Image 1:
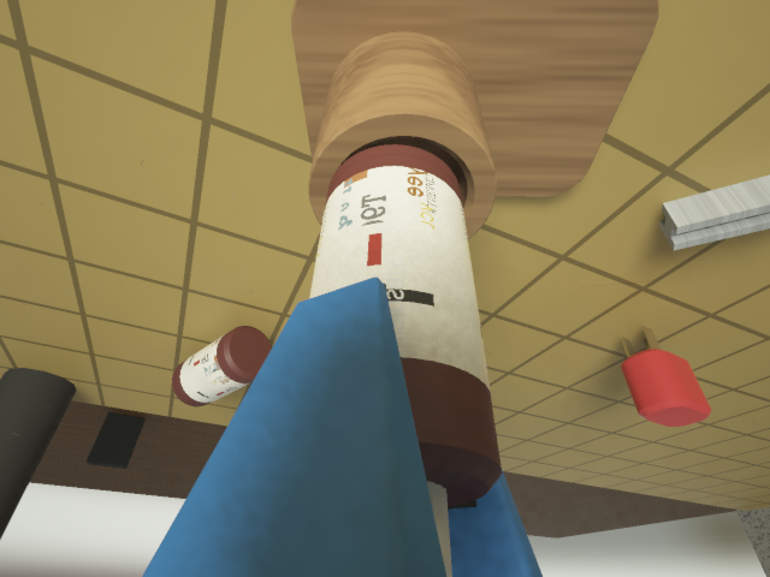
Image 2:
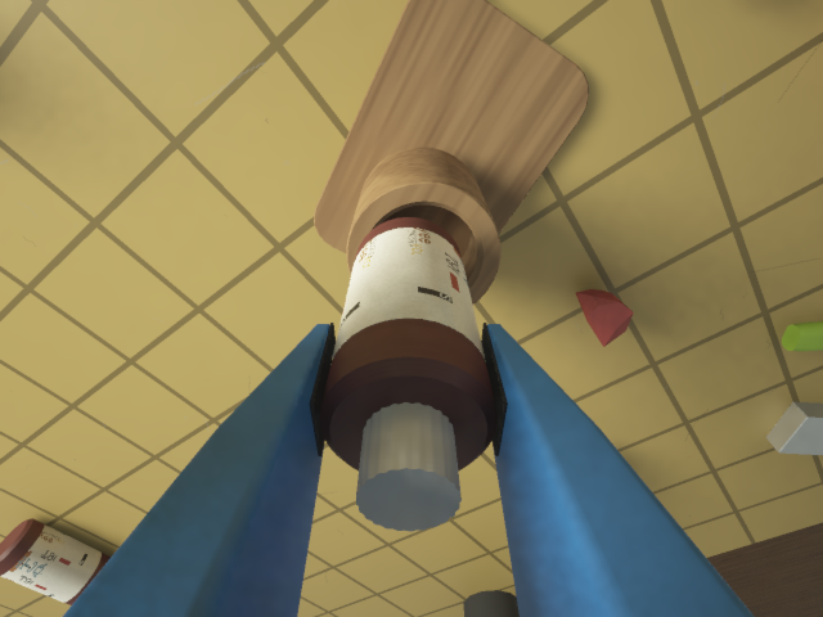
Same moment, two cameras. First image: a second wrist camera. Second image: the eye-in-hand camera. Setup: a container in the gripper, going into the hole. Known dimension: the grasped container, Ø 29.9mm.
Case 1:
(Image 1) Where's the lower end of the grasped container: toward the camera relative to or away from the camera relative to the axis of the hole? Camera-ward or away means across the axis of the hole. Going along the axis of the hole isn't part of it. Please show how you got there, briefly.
Image 1: leading end at (393, 198), hole at (401, 201)
Image 2: leading end at (408, 264), hole at (423, 259)
Let g be the gap along the axis, d the offset away from image 1's camera, and s the offset to the right in image 1
s ≈ -1.9 mm
In image 1 it looks -0.7 mm out along the axis: 0.64 g + 0.77 d + 0.01 s = -0.7
In image 2 it looks -4.3 mm across the axis (right is positive): 0.85 d + 0.52 s = -4.3
Solving: g = 3.6 mm, d = -3.9 mm
So: Toward

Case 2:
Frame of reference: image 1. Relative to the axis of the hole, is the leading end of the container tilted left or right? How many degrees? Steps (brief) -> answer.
Leading end at (393, 198)
30 mm back along its center line: (392, 304)
If it were straight, that would be at (392, 304)
The difference has a component of 0.0 px left
At about 5.48 px/mm, that's 0.0 / 5.48 = 0.0 mm
Its back end leans asin(0.0 / 30) = 0° that way
So: 0°

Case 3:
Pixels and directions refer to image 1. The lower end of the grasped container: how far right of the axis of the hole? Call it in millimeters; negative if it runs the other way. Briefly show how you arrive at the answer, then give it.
Leading end at (393, 198), hole at (401, 201)
Gap along the axis ≈ 3.6 mm
Pushed straight in, it lands at (393, 188)
Its miss has a component of 8.0 px left
Scale that way ≈ 4.21 px/mm
Offset = 8.0 / 4.21 = 1.9 mm
So: -1.9
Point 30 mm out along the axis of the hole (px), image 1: (402, 301)
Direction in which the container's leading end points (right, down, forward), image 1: [0.02, -0.79, 0.62]
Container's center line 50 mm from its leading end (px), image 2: (408, 387)
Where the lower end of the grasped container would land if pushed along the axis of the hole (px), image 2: (408, 259)

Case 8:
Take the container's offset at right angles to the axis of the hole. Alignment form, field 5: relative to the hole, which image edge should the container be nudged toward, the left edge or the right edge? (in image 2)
Right edge
